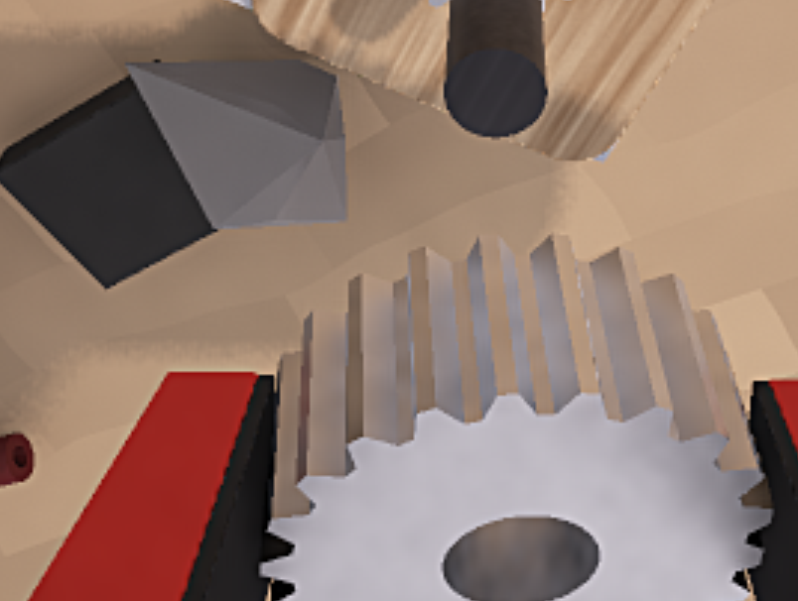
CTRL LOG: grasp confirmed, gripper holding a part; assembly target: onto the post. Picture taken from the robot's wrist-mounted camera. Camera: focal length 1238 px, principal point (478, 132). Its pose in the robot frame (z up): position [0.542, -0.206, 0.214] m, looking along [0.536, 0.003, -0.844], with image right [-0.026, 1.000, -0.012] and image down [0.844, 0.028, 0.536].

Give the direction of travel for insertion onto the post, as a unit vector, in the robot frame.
[0.00, 0.00, -1.00]
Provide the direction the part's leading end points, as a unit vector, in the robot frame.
[-0.09, -0.09, -0.99]
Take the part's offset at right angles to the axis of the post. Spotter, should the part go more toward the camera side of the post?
Yes
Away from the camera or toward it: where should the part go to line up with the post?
Toward it
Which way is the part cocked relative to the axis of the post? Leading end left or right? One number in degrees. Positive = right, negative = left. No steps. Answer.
-5
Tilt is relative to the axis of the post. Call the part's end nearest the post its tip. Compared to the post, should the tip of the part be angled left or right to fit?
Right.
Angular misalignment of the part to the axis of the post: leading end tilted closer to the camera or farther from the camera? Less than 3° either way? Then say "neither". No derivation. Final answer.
closer
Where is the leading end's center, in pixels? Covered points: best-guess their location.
(502, 401)
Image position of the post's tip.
(495, 94)
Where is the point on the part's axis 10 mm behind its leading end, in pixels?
(515, 516)
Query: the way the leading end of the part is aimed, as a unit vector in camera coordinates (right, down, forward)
[-0.08, -0.61, 0.79]
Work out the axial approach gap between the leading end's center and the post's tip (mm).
32 mm
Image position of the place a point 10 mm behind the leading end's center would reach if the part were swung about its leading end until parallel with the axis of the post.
(503, 507)
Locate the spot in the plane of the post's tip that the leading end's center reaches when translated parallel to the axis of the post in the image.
(501, 163)
